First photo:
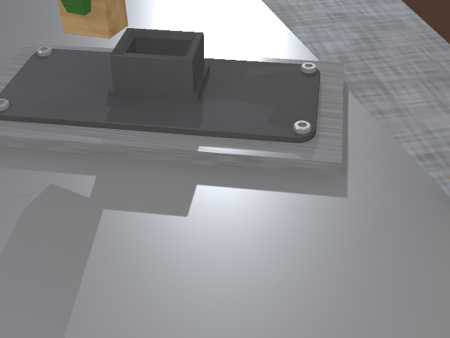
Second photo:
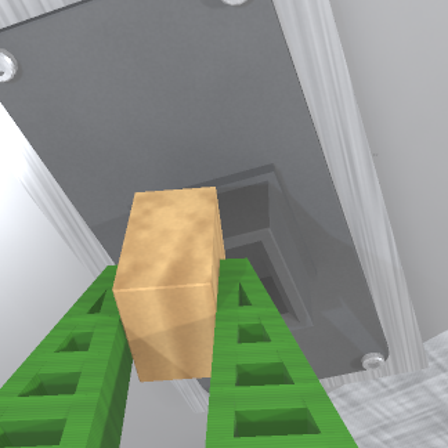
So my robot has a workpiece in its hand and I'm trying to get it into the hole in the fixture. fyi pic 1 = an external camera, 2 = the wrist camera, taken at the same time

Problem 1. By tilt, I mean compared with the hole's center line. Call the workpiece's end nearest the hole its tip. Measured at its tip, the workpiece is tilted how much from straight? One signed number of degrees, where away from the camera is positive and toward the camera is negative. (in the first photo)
-3°
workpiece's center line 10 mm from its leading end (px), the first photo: x=92, y=6
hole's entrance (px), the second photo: x=237, y=294
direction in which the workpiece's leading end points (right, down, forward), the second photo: [-0.03, -0.57, 0.82]
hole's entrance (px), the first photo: x=157, y=43

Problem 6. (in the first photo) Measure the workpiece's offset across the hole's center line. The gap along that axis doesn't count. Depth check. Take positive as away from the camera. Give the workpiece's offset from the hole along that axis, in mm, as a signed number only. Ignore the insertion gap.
+6.4

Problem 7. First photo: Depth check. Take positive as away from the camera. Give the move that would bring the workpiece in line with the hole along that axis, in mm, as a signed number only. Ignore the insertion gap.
-6.4
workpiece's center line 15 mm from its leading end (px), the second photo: x=177, y=291
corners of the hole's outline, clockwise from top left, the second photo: x=180, y=267, x=255, y=249, x=289, y=319, x=221, y=334

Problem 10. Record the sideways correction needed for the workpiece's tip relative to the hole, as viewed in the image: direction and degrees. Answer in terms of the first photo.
Left, 2°

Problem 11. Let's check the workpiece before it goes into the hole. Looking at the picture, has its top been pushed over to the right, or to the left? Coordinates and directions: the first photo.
Left
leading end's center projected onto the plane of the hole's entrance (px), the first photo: x=97, y=40
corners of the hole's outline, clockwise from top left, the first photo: x=134, y=32, x=190, y=36, x=182, y=53, x=123, y=50

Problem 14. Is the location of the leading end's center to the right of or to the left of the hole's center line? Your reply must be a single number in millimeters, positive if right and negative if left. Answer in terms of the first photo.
-25.0

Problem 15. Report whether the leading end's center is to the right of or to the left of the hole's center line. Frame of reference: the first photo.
left

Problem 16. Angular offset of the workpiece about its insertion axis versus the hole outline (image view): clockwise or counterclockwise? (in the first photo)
clockwise
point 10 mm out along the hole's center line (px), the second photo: x=236, y=331
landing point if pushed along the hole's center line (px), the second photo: x=186, y=216
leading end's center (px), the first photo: x=96, y=29
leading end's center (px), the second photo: x=184, y=234
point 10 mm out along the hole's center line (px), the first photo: x=156, y=20
